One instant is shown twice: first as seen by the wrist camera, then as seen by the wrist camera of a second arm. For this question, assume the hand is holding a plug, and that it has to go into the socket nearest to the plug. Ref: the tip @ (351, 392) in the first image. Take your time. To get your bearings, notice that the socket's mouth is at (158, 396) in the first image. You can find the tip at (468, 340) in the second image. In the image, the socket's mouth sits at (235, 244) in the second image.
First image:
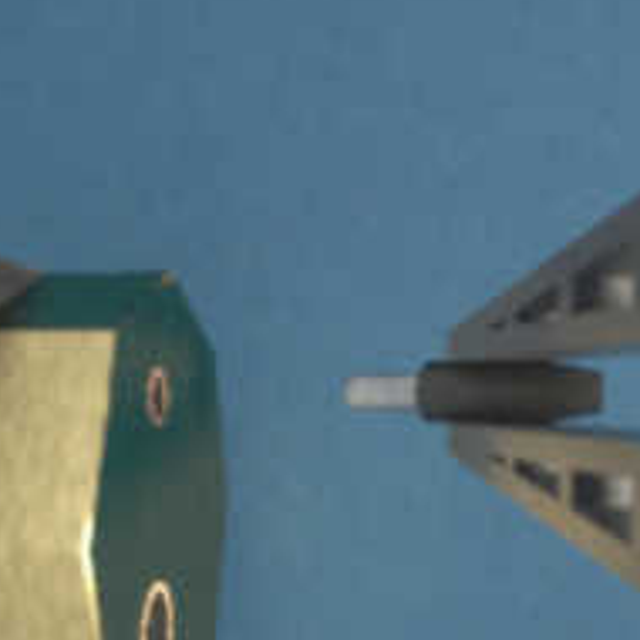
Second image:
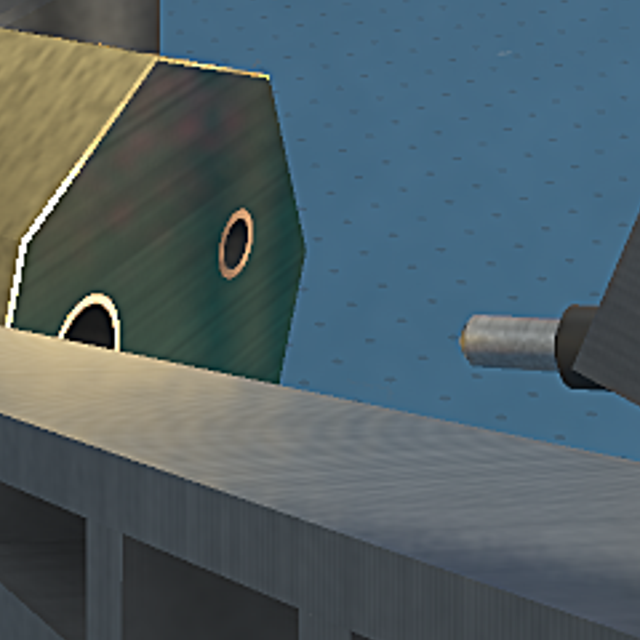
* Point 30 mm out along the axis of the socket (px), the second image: (501, 306)
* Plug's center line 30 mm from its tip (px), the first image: (562, 392)
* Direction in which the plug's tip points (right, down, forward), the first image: [-0.96, 0.00, 0.27]
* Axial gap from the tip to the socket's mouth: 26 mm

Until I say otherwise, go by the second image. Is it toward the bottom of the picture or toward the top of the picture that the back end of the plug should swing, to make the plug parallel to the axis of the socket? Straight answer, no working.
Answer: Down

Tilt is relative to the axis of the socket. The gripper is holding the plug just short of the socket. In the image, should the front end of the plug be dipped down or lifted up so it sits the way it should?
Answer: up
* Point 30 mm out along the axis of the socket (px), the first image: (373, 397)
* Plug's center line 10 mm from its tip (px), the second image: (563, 345)
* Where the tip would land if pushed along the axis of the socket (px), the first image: (168, 392)

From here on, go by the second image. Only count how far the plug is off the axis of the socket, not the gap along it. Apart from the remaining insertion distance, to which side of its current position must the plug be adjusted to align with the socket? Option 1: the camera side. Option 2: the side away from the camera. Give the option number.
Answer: 1

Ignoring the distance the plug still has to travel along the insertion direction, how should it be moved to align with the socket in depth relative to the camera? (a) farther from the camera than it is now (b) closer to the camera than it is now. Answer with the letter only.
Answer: b
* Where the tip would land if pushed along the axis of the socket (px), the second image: (238, 283)

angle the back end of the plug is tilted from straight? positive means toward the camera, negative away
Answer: +6°

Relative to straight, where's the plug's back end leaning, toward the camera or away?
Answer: It's leaning toward the camera.
